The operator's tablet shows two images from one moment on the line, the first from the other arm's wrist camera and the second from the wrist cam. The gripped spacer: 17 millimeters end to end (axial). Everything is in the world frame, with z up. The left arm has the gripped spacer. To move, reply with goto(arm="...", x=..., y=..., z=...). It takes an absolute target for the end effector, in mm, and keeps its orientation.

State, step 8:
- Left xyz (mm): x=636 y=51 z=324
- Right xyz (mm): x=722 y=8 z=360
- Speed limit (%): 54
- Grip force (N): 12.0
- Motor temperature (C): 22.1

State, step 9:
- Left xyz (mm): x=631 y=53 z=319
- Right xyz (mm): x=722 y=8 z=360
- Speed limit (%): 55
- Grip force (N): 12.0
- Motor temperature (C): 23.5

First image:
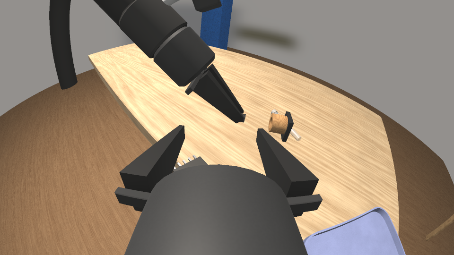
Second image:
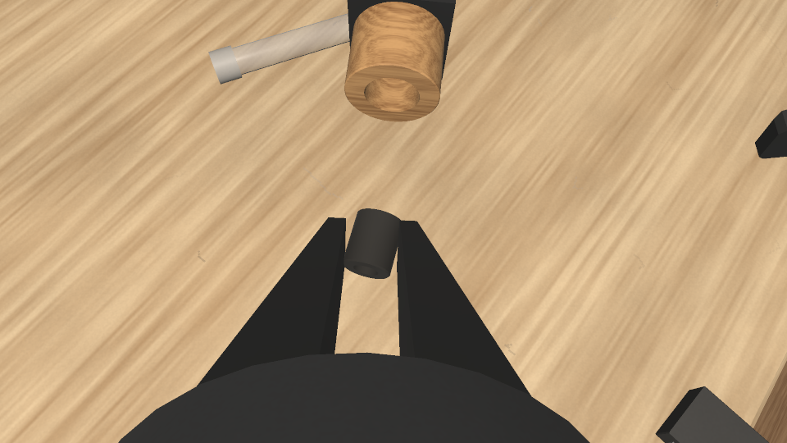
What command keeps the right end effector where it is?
goto(arm="right", x=722, y=8, z=360)
